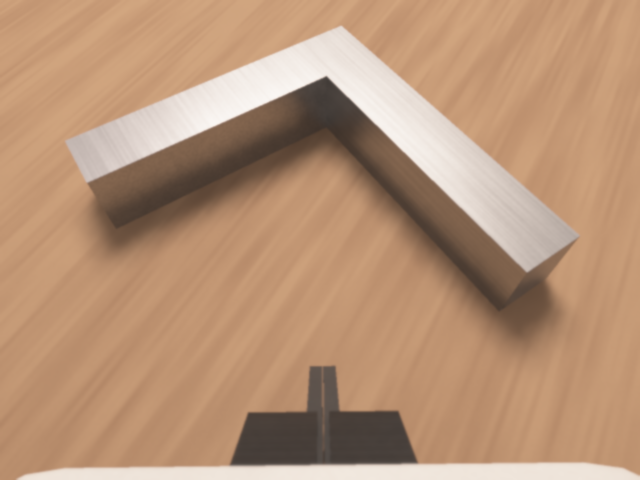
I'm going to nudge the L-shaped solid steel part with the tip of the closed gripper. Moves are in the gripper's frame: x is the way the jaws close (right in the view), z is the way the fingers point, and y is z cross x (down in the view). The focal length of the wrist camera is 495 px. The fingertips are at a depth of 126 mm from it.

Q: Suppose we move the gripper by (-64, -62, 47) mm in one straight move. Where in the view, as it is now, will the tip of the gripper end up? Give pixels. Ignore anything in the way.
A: (133, 167)

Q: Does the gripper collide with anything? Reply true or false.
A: true

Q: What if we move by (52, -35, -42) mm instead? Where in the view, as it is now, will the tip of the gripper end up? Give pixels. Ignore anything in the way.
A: (634, 286)
